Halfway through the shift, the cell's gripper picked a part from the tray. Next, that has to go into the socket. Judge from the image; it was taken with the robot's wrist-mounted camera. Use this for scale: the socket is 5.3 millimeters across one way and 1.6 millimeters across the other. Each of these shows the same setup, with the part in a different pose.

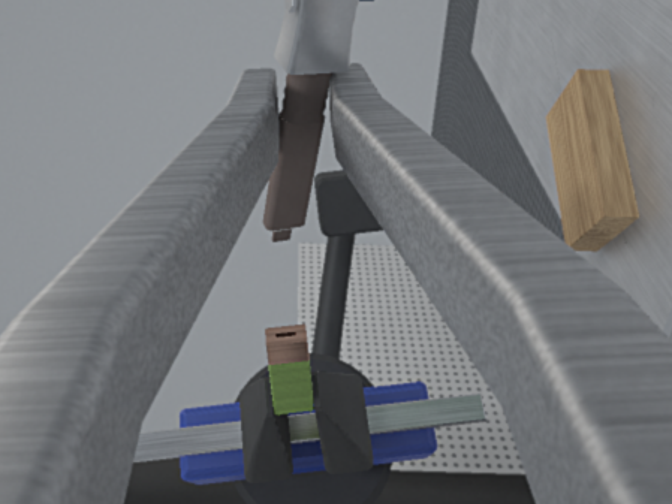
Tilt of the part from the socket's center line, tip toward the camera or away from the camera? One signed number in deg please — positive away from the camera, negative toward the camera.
+9

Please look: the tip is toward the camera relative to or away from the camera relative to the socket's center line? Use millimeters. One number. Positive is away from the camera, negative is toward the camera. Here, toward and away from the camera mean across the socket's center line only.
-1.0

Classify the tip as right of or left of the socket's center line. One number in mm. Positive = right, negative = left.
+1.2
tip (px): (280, 240)

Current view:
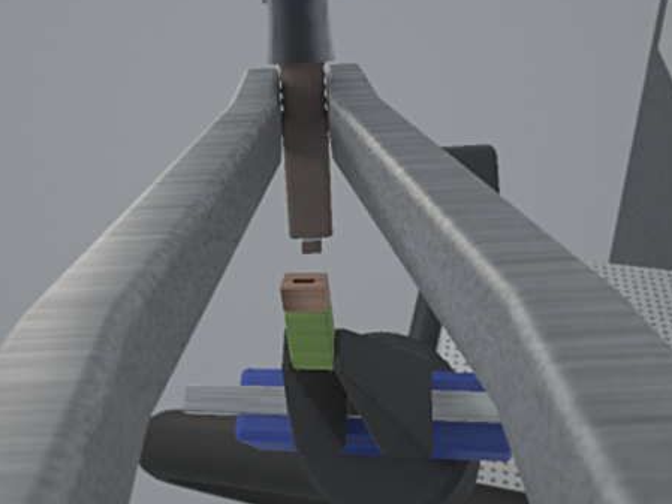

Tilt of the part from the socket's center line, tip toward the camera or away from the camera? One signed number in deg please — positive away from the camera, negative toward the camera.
+1

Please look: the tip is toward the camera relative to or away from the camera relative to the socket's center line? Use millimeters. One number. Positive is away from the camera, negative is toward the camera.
-0.9

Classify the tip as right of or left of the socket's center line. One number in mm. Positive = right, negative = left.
+2.8
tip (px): (312, 252)

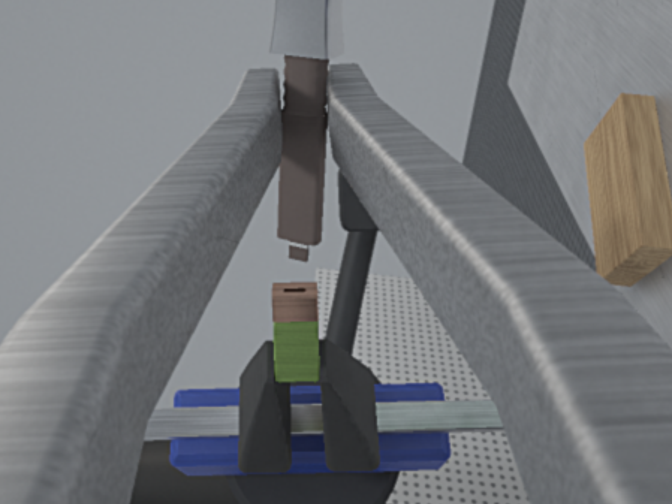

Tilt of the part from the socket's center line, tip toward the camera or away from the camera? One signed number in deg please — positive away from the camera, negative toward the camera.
-4

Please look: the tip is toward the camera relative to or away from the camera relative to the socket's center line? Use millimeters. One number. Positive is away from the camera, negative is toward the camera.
-0.9

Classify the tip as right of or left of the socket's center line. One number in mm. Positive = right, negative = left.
+1.0
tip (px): (298, 259)

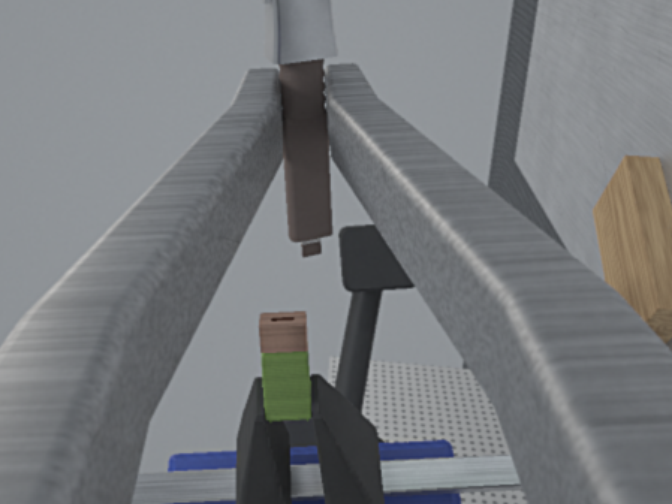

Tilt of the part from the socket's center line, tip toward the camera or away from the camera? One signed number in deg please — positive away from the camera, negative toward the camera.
+8

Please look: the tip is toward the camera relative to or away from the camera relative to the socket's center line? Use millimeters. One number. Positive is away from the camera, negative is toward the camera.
+7.2

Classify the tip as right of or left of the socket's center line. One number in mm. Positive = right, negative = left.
+7.4
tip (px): (311, 254)

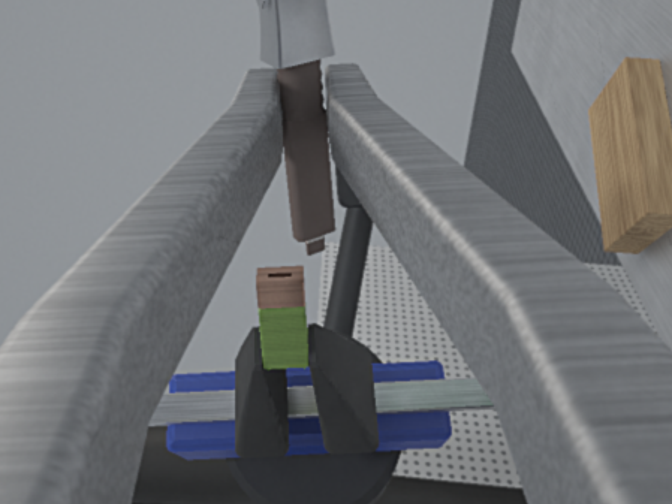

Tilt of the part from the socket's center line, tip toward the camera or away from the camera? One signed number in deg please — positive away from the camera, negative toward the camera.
0

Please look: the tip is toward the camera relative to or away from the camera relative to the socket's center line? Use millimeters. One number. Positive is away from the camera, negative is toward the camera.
+7.2

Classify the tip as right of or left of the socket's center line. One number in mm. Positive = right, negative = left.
+8.4
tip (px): (316, 252)

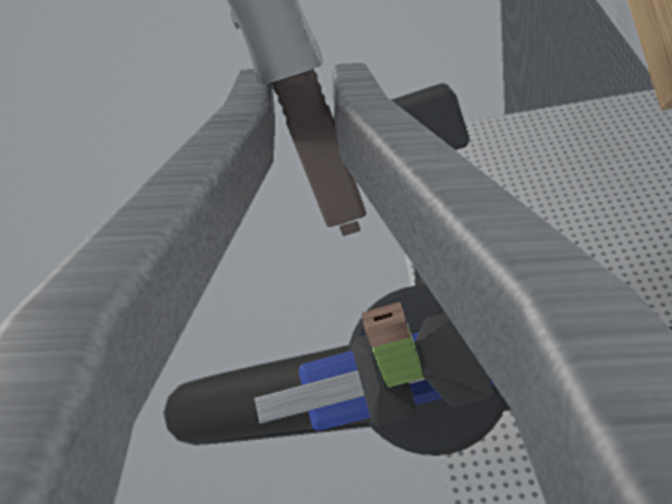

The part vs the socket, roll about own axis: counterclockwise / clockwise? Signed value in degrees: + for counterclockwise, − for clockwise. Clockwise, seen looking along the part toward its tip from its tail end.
0

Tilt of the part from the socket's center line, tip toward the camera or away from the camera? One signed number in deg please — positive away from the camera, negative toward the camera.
0

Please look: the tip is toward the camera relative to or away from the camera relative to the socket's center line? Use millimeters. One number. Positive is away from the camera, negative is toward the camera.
+0.2

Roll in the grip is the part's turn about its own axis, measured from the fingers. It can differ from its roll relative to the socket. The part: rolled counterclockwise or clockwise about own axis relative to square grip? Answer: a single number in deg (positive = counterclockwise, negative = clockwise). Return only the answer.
+3

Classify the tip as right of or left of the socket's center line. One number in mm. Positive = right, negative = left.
-0.1
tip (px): (351, 232)

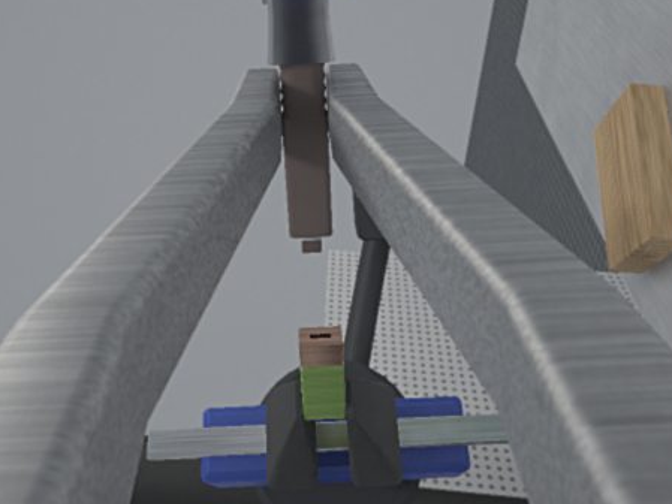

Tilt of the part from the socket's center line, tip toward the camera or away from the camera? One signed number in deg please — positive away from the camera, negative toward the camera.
0

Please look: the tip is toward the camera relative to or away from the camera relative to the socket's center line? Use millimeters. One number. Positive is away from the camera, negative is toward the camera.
+1.4

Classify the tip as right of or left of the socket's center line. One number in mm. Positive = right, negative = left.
-0.9
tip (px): (312, 251)

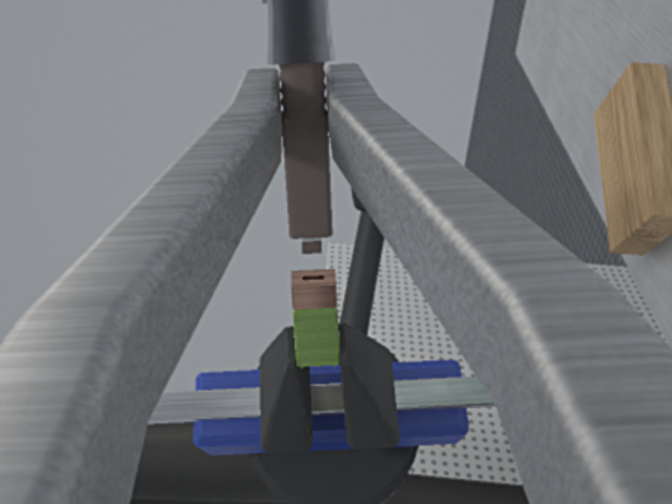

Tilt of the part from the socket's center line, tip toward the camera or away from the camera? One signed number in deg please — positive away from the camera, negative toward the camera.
0

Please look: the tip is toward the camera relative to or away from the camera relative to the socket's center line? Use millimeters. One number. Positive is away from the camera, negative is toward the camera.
0.0

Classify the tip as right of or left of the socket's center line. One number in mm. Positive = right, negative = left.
0.0
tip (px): (312, 252)
